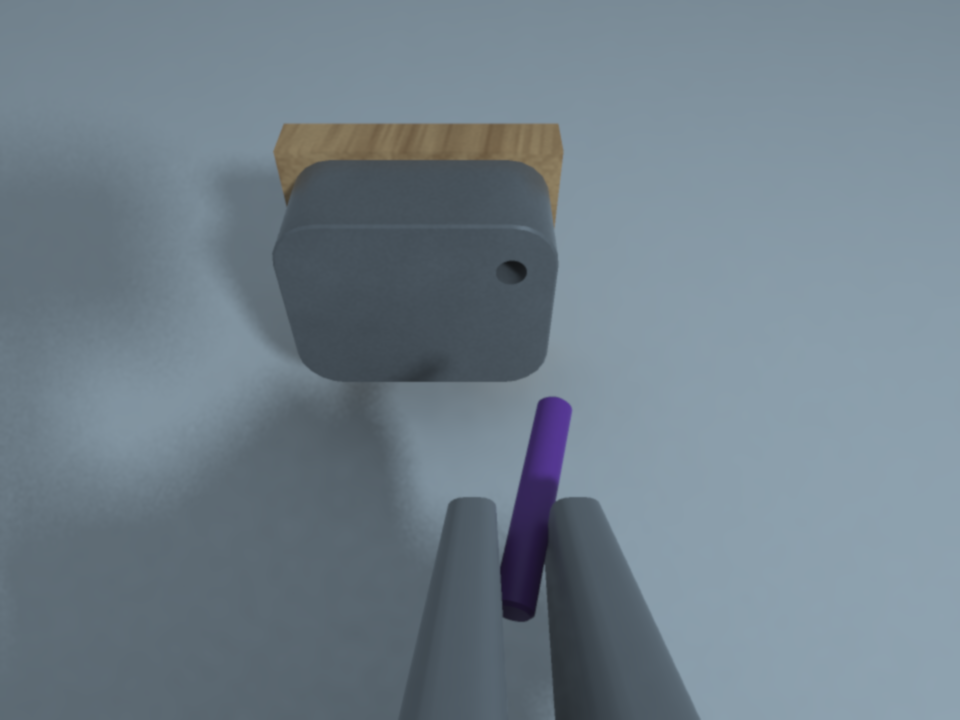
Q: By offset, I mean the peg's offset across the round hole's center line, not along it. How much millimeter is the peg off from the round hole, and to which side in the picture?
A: 5 mm to the right
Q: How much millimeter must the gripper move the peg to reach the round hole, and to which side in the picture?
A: 5 mm to the left
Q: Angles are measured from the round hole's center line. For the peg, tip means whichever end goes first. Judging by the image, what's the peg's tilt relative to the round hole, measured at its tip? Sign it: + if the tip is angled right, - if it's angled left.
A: 14.1°
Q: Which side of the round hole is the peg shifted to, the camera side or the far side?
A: The camera side, 1 mm.
